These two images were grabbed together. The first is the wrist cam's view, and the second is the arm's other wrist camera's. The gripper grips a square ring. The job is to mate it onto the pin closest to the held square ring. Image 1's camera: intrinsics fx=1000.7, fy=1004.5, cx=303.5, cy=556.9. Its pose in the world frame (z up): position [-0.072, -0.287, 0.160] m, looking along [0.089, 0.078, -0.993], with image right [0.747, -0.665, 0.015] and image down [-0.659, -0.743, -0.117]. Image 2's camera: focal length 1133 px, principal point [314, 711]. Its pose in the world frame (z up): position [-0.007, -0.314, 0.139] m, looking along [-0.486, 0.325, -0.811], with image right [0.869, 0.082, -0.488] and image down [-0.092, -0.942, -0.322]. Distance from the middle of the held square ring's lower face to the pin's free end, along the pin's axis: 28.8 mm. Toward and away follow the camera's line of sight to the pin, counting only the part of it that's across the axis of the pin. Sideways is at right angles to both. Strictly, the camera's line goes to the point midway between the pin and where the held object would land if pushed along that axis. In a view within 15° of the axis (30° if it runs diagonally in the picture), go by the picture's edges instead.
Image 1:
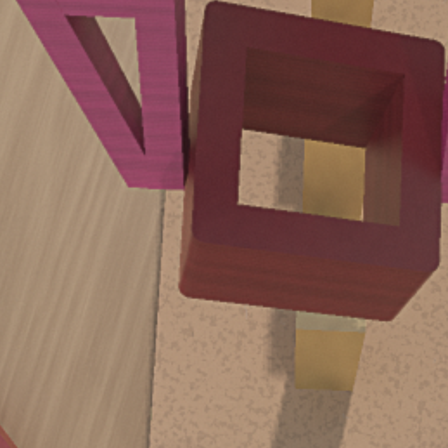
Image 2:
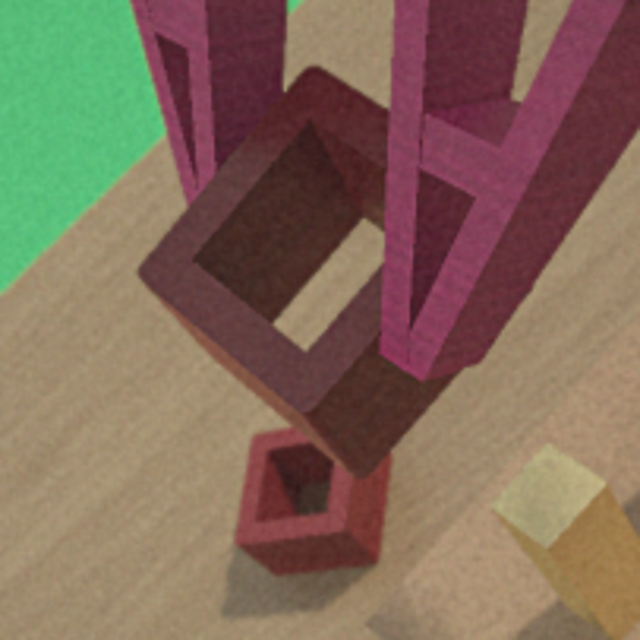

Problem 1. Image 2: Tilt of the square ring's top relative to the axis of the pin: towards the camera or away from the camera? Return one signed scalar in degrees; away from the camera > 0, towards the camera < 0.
-11
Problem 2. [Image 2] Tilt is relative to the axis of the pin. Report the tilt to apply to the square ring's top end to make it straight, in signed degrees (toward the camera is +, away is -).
-11°
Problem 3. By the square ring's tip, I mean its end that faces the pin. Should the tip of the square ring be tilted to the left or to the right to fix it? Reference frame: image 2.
The tip should be tilted to the right.
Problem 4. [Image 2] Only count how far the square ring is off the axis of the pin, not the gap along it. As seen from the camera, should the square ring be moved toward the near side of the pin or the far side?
near
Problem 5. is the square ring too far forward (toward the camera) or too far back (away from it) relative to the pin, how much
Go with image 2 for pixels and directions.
too far back, 3.6 mm
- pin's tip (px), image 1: [332, 296]
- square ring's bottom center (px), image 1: [293, 205]
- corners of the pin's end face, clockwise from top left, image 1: [298, 261], [368, 265], [365, 332], [295, 329]
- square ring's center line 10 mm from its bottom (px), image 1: [318, 148]
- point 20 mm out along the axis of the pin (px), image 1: [340, 220]
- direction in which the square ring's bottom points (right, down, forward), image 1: [-0.21, 0.11, 0.97]
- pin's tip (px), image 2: [546, 495]
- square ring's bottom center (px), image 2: [363, 320]
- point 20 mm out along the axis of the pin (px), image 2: [468, 378]
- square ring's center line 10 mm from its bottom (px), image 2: [317, 246]
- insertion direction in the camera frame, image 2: [0.49, 0.32, 0.81]
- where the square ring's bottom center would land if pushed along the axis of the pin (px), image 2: [495, 495]
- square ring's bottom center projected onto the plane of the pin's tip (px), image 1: [292, 319]
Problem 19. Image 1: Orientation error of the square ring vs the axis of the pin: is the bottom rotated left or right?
left
